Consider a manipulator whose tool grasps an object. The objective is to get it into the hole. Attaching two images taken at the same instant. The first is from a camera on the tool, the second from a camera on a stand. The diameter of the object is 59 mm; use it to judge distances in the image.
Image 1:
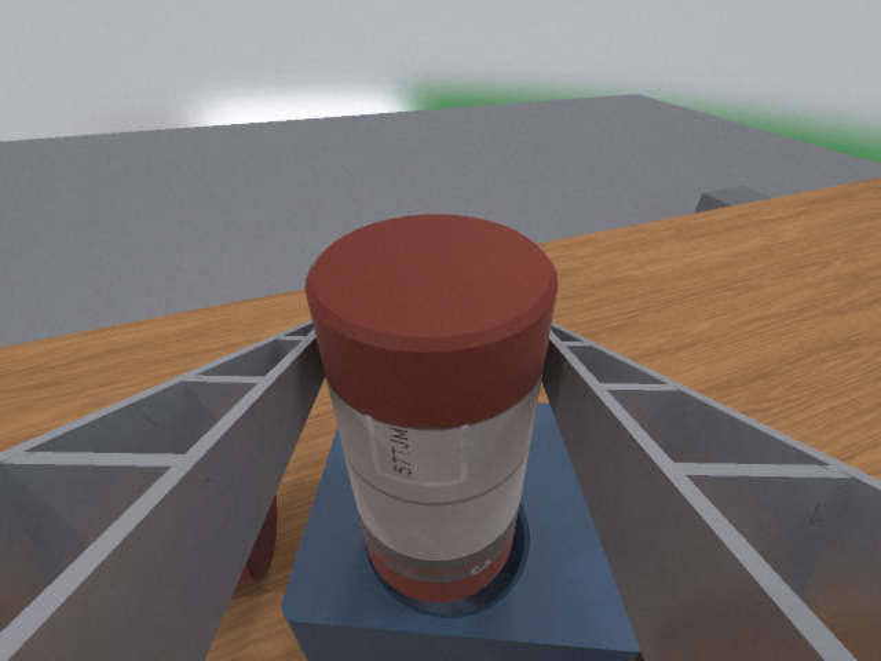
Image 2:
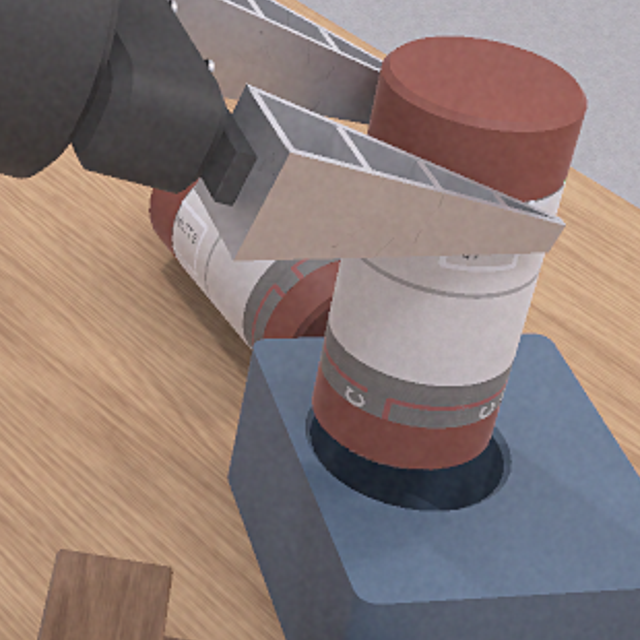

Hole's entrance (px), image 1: [447, 526]
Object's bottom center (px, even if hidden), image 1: [439, 524]
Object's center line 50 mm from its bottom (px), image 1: [436, 447]
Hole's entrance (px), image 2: [408, 442]
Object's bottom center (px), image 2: [400, 418]
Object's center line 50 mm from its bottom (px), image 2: [433, 287]
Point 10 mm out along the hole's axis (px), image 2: [414, 418]
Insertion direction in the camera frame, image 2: [-0.12, 0.77, 0.63]
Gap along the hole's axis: 7.4 mm
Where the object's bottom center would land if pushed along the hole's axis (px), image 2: [395, 435]
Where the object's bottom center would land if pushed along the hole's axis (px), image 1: [438, 533]
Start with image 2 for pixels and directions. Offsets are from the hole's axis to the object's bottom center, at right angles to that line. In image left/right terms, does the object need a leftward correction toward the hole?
No
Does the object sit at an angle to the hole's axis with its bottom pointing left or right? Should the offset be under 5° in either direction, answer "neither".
neither
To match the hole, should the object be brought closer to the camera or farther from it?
Closer
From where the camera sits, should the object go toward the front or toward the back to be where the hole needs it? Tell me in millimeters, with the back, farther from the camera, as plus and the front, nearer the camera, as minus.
-1.6 mm
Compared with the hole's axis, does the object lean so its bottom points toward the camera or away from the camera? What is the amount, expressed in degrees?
Toward, 2°
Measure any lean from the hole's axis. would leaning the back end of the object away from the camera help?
no
